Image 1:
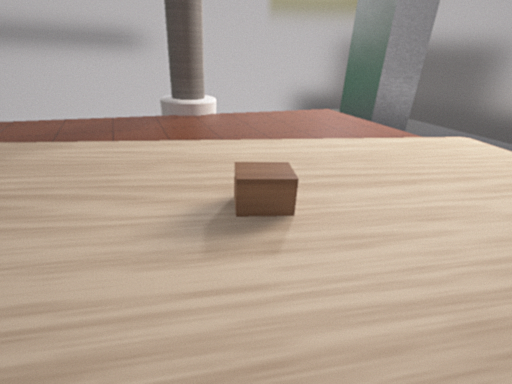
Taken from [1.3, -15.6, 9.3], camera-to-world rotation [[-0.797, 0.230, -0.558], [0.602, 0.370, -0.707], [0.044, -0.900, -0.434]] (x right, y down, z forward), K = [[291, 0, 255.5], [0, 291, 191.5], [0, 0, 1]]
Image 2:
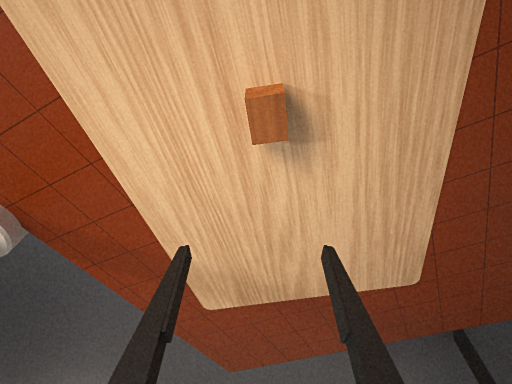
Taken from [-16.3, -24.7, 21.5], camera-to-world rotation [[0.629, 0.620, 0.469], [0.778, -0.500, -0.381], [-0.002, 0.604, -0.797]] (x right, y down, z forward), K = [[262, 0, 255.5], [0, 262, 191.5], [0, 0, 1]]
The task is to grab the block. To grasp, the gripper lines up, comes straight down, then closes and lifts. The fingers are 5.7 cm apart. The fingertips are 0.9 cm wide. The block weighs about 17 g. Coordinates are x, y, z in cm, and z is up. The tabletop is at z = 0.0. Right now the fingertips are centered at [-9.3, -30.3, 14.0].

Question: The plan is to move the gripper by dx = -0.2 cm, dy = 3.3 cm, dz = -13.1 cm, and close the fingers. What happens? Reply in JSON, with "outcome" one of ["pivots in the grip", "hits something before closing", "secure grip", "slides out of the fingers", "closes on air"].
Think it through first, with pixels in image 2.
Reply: Open fingertips: [251, 101] and [324, 101]
Their height above the table: 0.9 cm
Way in: a finger hits the block at [250, 113].
Answer: {"outcome": "hits something before closing"}
